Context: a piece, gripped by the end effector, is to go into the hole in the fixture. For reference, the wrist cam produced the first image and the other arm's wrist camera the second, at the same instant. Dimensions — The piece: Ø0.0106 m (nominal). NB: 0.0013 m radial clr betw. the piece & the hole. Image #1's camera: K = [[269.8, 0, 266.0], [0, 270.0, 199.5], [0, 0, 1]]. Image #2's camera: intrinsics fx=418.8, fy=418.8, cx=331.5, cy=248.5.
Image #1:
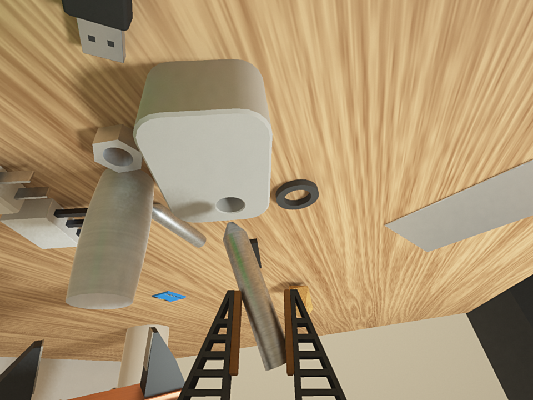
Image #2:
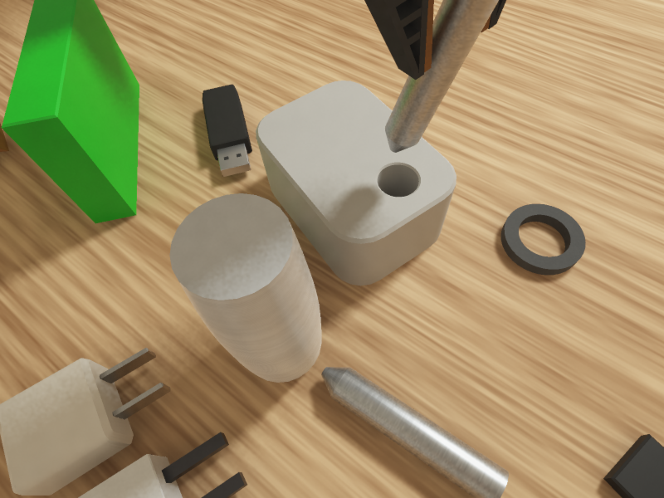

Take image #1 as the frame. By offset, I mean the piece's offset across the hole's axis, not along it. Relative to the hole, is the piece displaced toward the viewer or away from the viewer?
Toward the viewer
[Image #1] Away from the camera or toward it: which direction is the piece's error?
Toward the camera.
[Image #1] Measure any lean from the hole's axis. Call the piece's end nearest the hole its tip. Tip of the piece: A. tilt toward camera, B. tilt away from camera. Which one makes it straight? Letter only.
B
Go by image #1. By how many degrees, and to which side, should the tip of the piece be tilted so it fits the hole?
16° to the right
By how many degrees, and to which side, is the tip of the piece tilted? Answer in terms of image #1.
16° to the left
